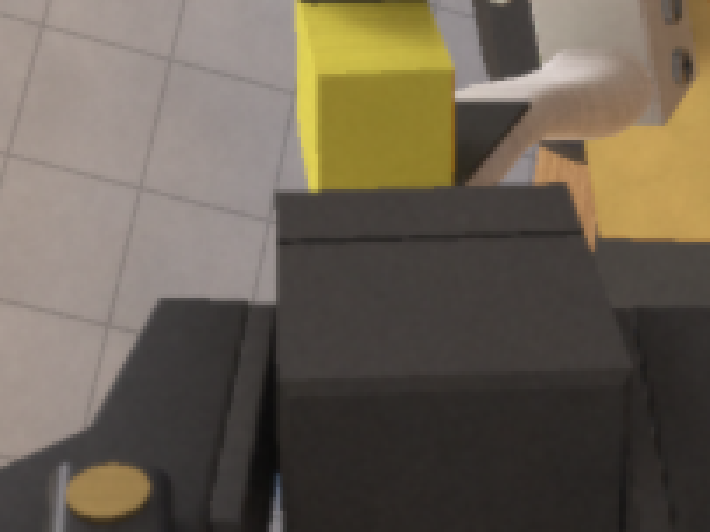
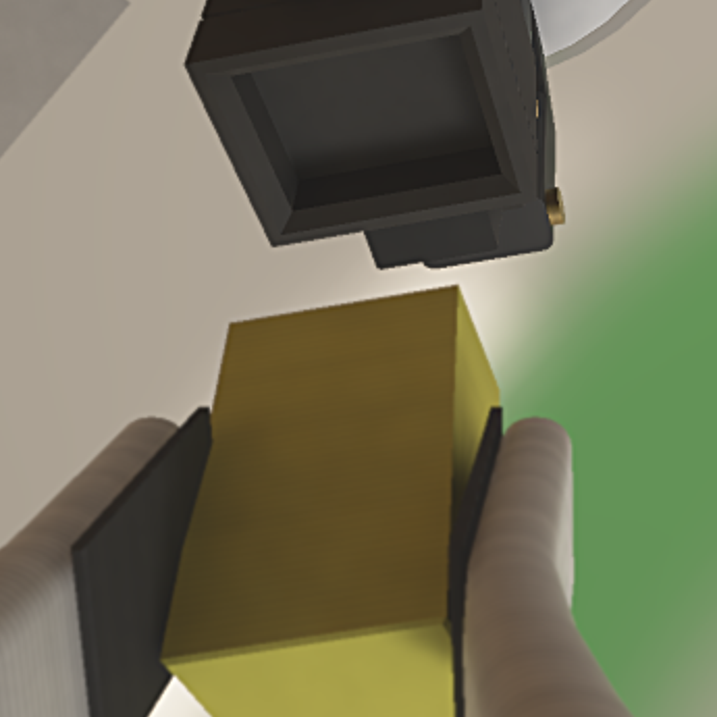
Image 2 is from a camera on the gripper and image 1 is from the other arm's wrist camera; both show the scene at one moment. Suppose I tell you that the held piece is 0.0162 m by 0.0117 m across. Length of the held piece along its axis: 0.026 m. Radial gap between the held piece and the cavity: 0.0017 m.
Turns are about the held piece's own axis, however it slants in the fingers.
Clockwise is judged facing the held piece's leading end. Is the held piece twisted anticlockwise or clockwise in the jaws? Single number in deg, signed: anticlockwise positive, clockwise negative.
-10
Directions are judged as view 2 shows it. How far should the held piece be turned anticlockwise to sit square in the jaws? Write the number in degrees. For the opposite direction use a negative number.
-10
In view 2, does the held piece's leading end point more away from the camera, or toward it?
away
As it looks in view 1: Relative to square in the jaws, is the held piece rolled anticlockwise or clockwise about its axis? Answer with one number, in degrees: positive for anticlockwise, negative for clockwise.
-10
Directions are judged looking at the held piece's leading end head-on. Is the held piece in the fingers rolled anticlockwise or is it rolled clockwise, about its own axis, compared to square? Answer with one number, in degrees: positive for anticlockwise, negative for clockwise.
-10
